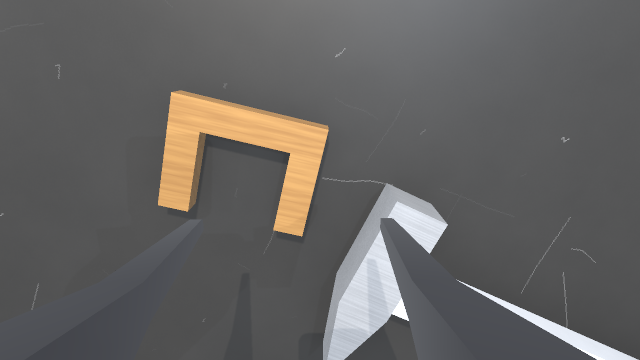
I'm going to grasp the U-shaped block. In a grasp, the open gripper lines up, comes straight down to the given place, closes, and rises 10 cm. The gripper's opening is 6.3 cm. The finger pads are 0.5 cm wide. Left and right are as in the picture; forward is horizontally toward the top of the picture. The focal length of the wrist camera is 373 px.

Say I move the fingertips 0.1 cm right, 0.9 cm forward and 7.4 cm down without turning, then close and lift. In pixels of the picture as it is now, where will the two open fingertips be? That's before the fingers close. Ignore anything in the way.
[244, 151] and [361, 150]

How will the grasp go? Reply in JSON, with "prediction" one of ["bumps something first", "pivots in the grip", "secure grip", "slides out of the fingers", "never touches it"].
{"prediction": "secure grip"}

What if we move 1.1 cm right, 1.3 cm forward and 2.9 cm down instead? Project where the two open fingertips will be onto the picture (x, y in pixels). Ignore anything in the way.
[247, 168] and [397, 167]

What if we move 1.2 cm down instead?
[212, 210] and [375, 209]

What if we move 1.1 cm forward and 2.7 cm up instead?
[170, 228] and [397, 226]

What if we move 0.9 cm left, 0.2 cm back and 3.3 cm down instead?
[205, 198] and [348, 197]

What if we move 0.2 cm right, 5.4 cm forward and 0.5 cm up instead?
[189, 66] and [399, 65]

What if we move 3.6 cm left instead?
[103, 224] and [280, 223]

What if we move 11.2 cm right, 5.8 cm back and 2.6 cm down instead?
[470, 314] and [604, 313]

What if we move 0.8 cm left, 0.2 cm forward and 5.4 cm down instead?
[220, 175] and [347, 174]
